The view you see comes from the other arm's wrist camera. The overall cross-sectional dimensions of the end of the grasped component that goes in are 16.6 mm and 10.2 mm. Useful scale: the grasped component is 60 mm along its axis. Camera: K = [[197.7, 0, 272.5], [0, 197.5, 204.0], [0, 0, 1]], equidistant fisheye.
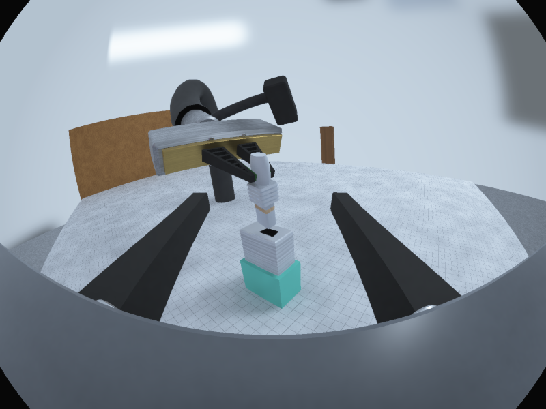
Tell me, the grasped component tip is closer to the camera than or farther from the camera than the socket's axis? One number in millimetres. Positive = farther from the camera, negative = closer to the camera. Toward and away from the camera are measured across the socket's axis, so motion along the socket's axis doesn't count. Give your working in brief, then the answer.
Tip at [267, 223], socket at [269, 232]
Gap along the axis ≈ 11.4 mm
Pushed straight in, it lands at [268, 234]
Its miss has a component of 2.6 px closer to the camera
Scale that way ≈ 0.52 px/mm
Offset = 2.6 / 0.52 = 5.0 mm
=> -5.0
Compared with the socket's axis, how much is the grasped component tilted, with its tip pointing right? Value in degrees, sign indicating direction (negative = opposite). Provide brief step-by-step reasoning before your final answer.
Tip at [267, 223]
50 mm back along its center line: [260, 167]
If it were straight, that would be at [261, 164]
The difference has a component of 1.3 px left
At about 1.32 px/mm, that's 1.3 / 1.32 = 1.0 mm
Its tail end leans asin(1.0 / 50) = 1° that way, so its tip points right
=> 1
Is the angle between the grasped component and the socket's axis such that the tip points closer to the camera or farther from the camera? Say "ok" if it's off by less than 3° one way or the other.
farther
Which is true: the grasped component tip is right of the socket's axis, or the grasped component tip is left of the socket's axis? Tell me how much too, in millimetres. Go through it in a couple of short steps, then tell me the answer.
Tip at [267, 223], socket at [269, 232]
Gap along the axis ≈ 11.4 mm
Pushed straight in, it lands at [268, 234]
Its miss has a component of 1.2 px left
Scale that way ≈ 1.13 px/mm
Offset = 1.2 / 1.13 = 1.1 mm
=> 1.1 mm left
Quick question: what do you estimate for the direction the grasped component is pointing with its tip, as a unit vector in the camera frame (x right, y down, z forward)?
[0.09, 0.87, 0.49]
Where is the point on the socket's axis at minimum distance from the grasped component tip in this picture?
[268, 220]
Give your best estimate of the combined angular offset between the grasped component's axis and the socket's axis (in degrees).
10
